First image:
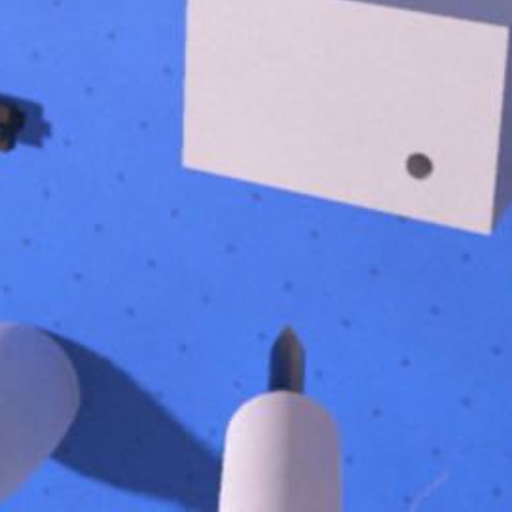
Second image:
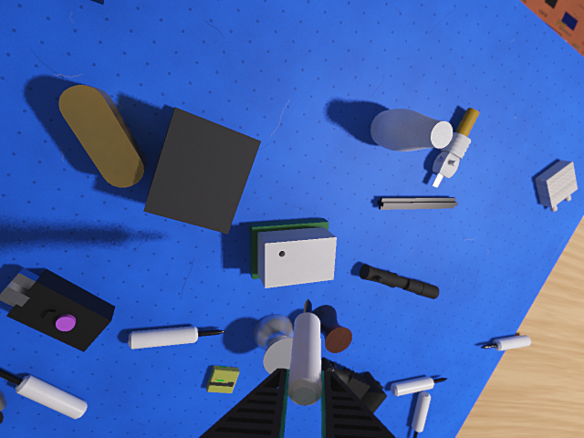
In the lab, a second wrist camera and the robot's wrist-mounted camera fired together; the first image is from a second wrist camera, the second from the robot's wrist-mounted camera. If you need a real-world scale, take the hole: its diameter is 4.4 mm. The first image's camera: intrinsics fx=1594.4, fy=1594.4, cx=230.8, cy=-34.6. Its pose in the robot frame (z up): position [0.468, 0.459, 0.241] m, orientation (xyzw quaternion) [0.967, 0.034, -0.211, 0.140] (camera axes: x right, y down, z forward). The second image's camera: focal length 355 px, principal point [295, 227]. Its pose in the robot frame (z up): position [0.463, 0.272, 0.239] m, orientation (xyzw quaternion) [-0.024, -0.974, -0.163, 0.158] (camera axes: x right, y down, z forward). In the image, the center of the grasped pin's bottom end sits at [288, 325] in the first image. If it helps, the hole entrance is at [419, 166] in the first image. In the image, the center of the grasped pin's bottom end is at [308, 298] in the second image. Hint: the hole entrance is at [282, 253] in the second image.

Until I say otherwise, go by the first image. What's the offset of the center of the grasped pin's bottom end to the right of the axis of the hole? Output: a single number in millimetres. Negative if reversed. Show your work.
Leading end at [288, 325], hole at [419, 166]
Gap along the axis ≈ 55.4 mm
Pushed straight in, it lands at [434, 154]
Its miss has a component of 14.7 px right
Scale that way ≈ 6.61 px/mm
Offset = 14.7 / 6.61 = 2.2 mm
Final answer: 2.2
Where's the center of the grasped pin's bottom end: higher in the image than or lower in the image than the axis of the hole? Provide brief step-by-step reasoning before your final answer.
Leading end at [288, 325], hole at [419, 166]
Gap along the axis ≈ 55.4 mm
Pushed straight in, it lands at [434, 154]
Its miss has a component of 14.3 px toward the top of the picture
Scale that way ≈ 6.3 px/mm
Offset = 14.3 / 6.3 = 2.3 mm
Final answer: Higher
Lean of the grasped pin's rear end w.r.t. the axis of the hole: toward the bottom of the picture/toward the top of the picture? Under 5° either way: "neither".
neither
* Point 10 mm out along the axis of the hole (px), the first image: [397, 192]
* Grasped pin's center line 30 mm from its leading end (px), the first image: [282, 484]
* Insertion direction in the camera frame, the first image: [0.42, -0.26, 0.87]
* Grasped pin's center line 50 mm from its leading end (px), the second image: [305, 363]
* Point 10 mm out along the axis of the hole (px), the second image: [286, 259]
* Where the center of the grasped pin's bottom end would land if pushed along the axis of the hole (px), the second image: [278, 257]
